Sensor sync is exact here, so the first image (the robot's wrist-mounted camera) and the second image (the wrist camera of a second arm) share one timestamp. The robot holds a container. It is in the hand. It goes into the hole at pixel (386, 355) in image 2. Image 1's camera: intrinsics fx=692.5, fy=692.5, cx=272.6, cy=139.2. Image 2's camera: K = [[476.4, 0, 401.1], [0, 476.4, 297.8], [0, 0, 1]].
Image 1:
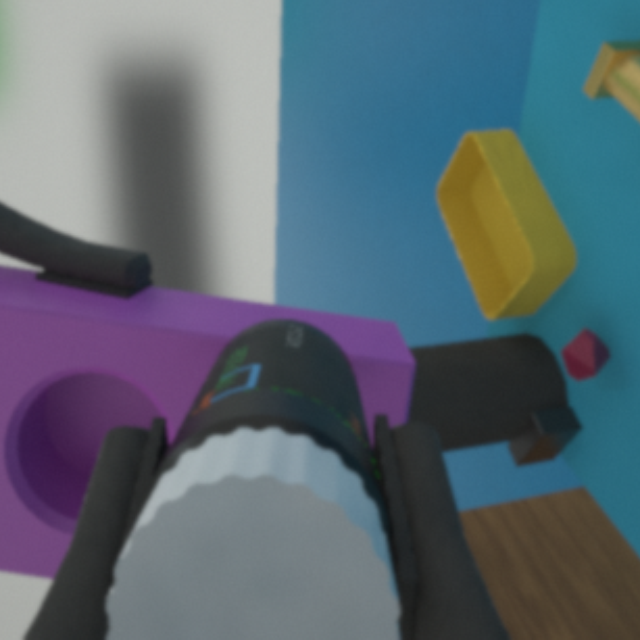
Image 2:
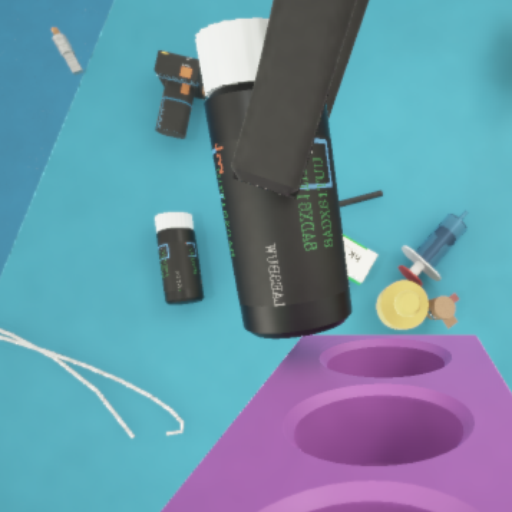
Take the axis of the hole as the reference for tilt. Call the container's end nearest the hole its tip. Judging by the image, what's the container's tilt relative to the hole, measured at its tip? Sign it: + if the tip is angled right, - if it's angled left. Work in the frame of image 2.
6°
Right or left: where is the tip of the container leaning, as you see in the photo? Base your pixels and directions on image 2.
right
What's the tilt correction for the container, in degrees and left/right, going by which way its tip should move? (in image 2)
6° left
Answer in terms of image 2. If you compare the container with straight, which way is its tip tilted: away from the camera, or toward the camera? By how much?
Away from the camera, 2 degrees
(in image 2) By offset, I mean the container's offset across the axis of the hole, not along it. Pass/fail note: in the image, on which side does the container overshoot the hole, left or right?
Left
